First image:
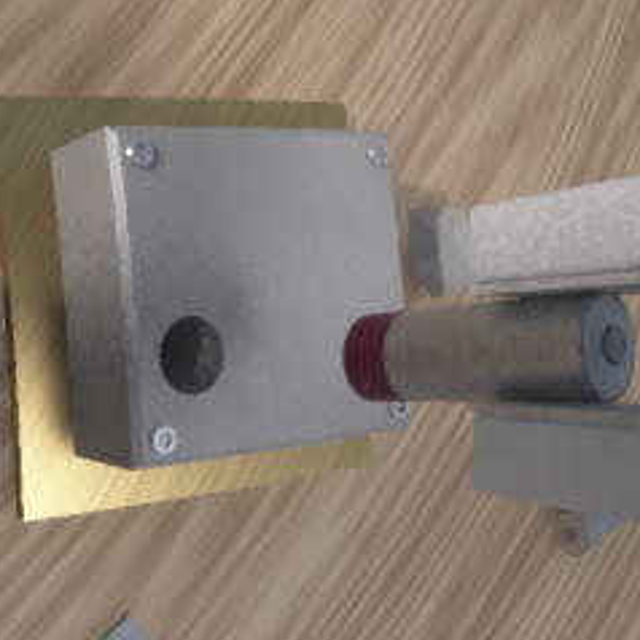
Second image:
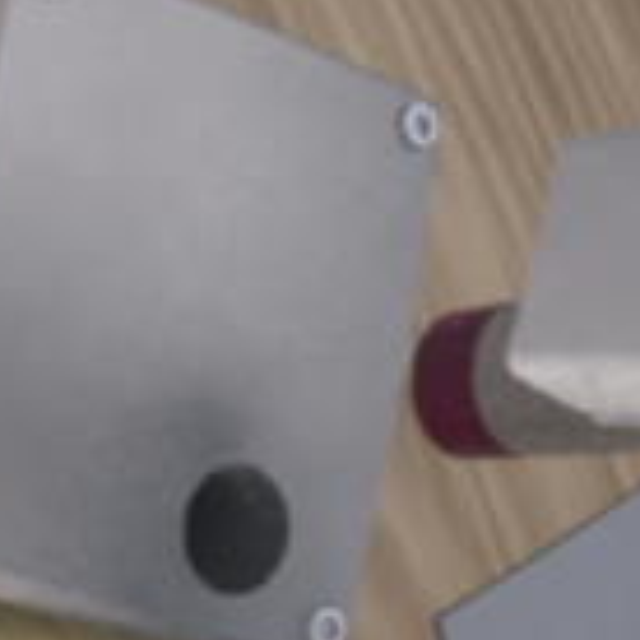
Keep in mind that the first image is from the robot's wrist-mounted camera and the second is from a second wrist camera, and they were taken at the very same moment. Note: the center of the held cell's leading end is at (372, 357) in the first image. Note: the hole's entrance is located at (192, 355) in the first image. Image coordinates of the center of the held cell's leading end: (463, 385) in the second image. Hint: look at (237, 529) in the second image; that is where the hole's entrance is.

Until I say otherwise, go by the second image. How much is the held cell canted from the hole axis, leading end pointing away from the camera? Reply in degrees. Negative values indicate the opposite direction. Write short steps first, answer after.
If it were straight, the held cell would be seen about 40° from end-on
It's seen about 38° from end-on
Its rear end leans 40 - 38 = 2° toward the camera, so its leading end points away from the camera
=> 2
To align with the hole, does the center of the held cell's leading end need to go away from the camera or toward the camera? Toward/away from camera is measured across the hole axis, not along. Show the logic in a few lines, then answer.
The second image: leading end at (463, 385), hole at (237, 529)
The first image: leading end at (372, 357), hole at (192, 355)
Let g be the gap along the axis, d the offset away from the second image's camera, and s the offset downward in the second image
s ≈ -14.4 mm
In the second image it looks 22.5 mm out along the axis: 0.54 g + 0.84 d + 0.06 s = 22.5
In the first image it looks 0.0 mm across the axis (down is positive): 0.94 d + 0.35 s = 0.0
Solving: g = 34.9 mm, d = 5.4 mm
=> toward
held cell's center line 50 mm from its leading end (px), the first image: (610, 345)
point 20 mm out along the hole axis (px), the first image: (251, 356)
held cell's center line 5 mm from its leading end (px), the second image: (494, 382)
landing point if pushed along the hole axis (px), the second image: (276, 400)
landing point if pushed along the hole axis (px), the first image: (257, 356)
